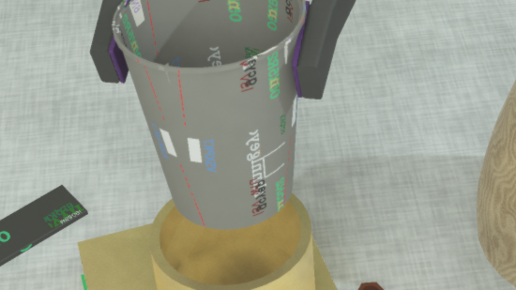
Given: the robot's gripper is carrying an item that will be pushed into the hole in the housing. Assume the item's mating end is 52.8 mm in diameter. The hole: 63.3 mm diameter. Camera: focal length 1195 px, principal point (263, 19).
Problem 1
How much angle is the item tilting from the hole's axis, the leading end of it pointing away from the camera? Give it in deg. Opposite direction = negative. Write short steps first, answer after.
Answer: If it were straight, the item would be seen about 48° from end-on
It's seen about 49° from end-on
Its tail end leans 49 - 48 = 1° further from the camera, so its leading end points nearer to the camera
Answer: -1

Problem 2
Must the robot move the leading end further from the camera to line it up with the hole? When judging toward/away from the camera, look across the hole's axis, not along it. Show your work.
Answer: Leading end at (232, 187), hole at (230, 231)
Gap along the axis ≈ 21.9 mm
Pushed straight in, it lands at (236, 224)
Its miss has a component of 6.8 px further from the camera
Scale that way ≈ 1.59 px/mm
Offset = 6.8 / 1.59 = 4.3 mm
Answer: No

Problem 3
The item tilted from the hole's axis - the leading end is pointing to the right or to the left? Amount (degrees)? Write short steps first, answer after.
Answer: Leading end at (232, 187)
50 mm back along its center line: (220, 95)
If it were straight, that would be at (222, 97)
The difference has a component of 2.2 px to the left
At about 2.42 px/mm, that's 2.2 / 2.42 = 0.9 mm
Its tail end leans asin(0.9 / 50) = 1° that way, so its leading end points to the right
Answer: 1° right

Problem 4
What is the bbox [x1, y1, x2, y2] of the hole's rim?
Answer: [159, 183, 301, 284]

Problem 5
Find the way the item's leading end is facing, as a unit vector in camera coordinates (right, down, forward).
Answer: [0.09, 0.84, 0.54]

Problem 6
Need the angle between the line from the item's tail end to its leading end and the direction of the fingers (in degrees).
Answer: 71
